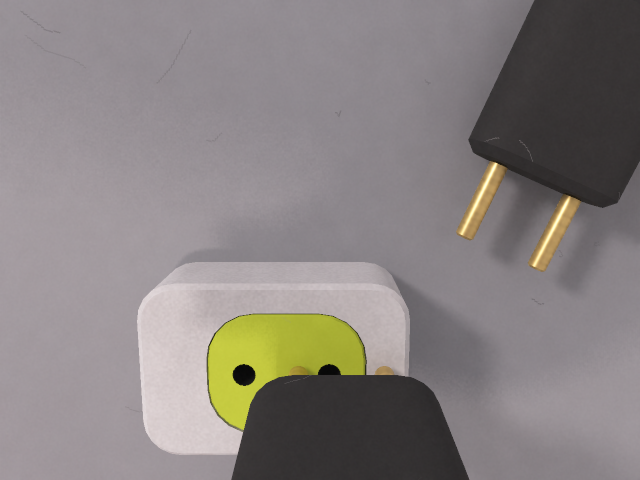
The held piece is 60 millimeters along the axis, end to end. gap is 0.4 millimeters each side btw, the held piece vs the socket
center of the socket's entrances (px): [286, 375]
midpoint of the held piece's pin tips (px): [341, 374]
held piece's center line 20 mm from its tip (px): [344, 421]
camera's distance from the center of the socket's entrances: 13.1 cm
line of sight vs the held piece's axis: 26°
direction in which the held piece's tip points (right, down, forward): [0.00, -0.22, 0.97]
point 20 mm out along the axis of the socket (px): [280, 418]

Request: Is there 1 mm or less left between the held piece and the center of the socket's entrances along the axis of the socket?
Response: yes
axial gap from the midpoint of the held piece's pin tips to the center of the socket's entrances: 0 mm
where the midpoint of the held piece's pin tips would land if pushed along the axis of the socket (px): [341, 373]
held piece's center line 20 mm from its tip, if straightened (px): [344, 417]

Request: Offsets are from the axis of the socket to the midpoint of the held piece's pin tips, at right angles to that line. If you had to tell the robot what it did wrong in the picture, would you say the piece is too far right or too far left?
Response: I'd say it's too far right.

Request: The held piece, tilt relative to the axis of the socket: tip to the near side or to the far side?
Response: near side
